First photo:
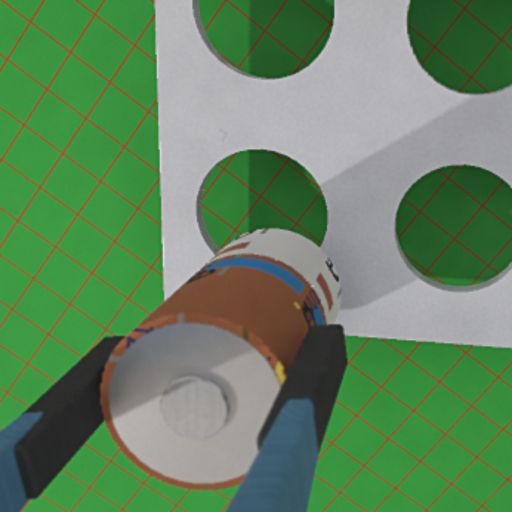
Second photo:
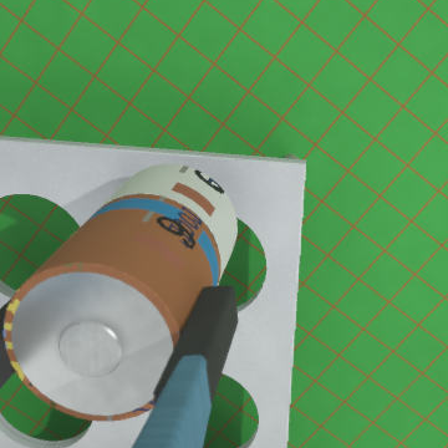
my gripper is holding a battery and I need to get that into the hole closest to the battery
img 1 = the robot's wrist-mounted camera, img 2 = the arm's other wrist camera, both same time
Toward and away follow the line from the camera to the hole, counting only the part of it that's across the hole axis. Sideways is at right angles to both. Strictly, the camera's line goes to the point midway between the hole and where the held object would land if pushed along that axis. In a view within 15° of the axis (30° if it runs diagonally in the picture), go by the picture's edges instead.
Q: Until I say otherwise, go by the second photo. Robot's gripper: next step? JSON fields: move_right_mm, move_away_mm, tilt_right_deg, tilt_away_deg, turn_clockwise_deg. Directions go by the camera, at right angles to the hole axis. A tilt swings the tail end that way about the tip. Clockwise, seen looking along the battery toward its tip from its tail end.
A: {"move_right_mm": 13.1, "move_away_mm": 11.6, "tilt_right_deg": 0, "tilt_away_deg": -2, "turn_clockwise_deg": 0}

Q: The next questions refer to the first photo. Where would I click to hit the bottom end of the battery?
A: (274, 292)

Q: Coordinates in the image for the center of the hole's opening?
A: (261, 214)

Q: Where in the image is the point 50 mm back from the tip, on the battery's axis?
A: (215, 378)

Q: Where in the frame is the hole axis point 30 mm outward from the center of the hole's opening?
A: (228, 248)

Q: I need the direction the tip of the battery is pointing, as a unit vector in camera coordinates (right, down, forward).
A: [0.01, -0.25, 0.97]

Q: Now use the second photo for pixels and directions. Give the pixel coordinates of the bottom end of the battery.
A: (175, 223)

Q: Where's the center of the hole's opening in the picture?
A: (207, 264)

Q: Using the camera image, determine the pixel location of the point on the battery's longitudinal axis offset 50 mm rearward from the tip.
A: (112, 317)

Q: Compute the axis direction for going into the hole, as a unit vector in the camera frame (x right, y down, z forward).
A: [0.04, -0.31, 0.95]

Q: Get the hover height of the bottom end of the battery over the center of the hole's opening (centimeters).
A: 1.24 cm

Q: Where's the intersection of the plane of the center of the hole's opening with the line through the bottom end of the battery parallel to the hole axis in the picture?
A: (185, 209)

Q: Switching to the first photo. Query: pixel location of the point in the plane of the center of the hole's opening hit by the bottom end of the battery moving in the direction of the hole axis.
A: (285, 276)
